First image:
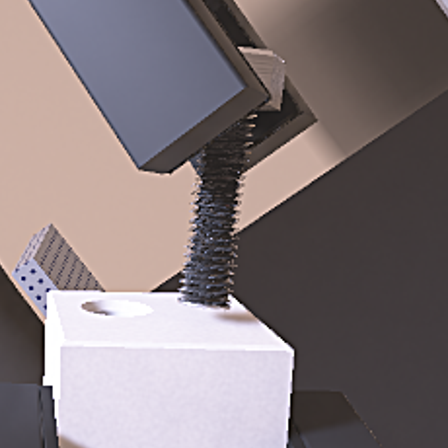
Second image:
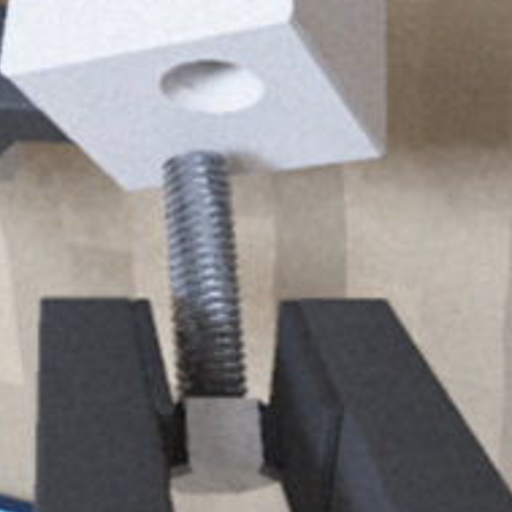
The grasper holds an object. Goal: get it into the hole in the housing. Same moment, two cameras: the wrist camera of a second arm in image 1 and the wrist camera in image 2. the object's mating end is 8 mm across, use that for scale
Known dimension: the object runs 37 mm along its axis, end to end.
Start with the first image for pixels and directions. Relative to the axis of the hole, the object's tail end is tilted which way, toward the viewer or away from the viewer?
away

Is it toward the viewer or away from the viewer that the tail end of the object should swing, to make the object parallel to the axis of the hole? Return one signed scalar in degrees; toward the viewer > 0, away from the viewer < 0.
6

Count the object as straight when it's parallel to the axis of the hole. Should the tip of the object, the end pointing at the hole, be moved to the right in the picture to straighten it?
Yes

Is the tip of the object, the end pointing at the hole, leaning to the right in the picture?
No

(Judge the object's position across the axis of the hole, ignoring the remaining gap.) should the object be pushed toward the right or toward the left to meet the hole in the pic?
toward the left

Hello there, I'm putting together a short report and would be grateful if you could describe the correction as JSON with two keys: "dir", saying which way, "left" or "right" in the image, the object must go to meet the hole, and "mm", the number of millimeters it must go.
{"dir": "left", "mm": 13}

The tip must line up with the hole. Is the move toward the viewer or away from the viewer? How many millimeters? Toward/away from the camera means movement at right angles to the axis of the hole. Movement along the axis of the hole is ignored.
5 mm away
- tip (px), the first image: [203, 305]
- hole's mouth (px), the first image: [116, 307]
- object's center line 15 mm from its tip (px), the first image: [217, 203]
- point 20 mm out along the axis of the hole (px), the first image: [122, 178]
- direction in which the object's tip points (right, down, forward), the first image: [-0.11, 0.99, 0.07]
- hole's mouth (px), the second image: [211, 86]
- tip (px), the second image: [195, 161]
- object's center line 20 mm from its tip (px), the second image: [207, 328]
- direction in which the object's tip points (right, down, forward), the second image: [0.01, -0.90, 0.43]
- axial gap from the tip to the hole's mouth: 2 mm
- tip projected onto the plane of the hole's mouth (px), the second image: [196, 145]
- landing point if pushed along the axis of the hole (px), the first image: [202, 320]

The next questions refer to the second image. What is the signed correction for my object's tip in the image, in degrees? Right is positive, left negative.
7°

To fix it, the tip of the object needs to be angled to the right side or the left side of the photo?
It needs to be angled to the right side.
